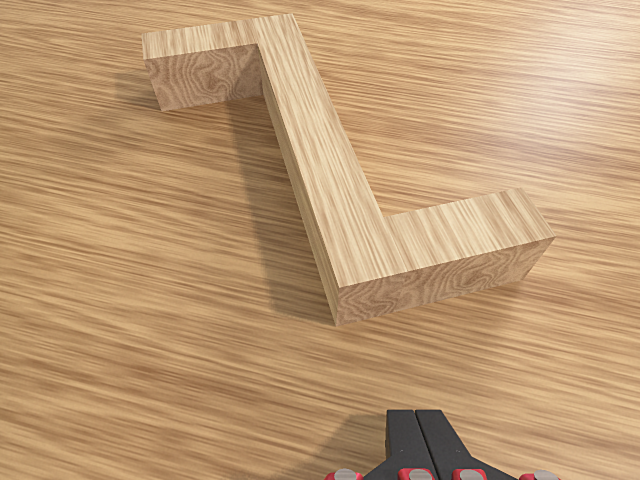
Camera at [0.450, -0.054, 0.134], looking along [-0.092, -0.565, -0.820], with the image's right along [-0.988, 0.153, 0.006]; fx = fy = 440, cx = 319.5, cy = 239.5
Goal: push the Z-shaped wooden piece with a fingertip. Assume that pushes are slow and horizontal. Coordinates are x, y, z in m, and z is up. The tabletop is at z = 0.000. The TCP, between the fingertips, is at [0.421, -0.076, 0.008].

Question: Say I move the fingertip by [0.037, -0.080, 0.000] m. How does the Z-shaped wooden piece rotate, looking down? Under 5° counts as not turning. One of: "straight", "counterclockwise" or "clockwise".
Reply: clockwise

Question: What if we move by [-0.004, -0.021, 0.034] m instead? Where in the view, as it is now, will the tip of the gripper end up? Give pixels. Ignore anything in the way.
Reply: [429, 298]

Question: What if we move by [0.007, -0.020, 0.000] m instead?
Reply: [371, 359]

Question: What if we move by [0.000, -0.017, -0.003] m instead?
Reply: [395, 369]
